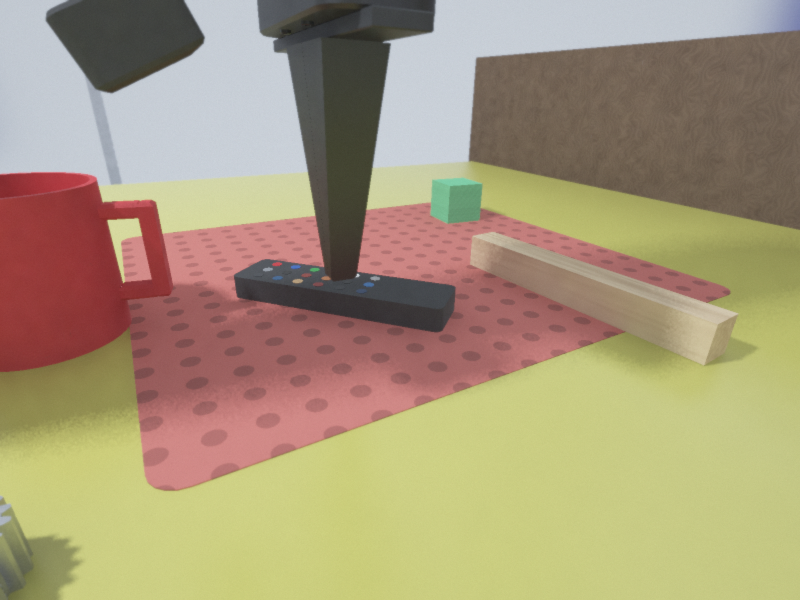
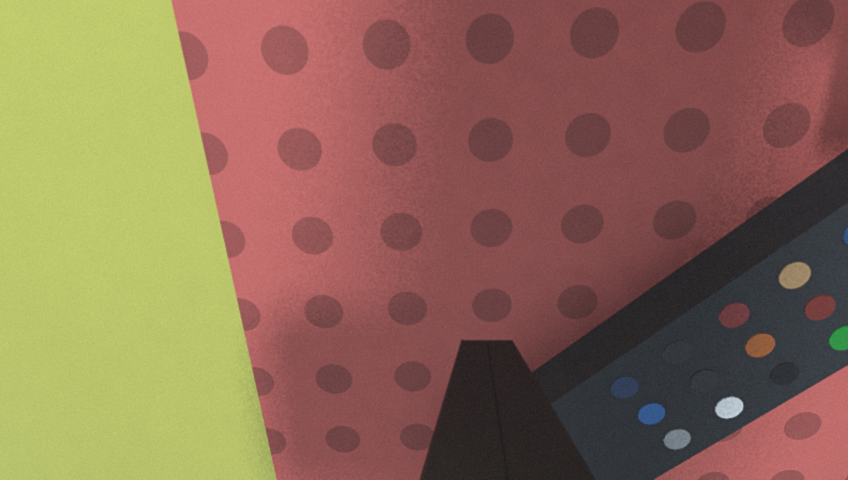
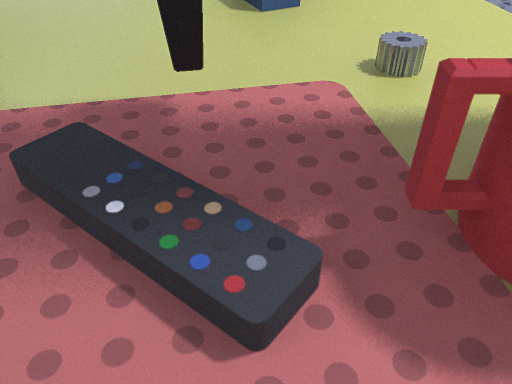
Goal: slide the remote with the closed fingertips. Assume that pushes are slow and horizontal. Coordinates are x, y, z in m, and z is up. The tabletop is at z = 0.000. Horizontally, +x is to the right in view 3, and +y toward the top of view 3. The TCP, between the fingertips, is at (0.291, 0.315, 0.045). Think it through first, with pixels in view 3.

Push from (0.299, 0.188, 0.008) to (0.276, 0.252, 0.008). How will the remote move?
Center of mass: (147, 210)
Path: (179, 337) to (145, 207)
The line of the push goes through the center of mass.
The fingertip meets that side 59° from head-on, so it slides along it, and the force ends up right of the center of mass.
That turns it counterclockwise.
Answer: It slides, and turns counterclockwise by about 20° (seen from above).
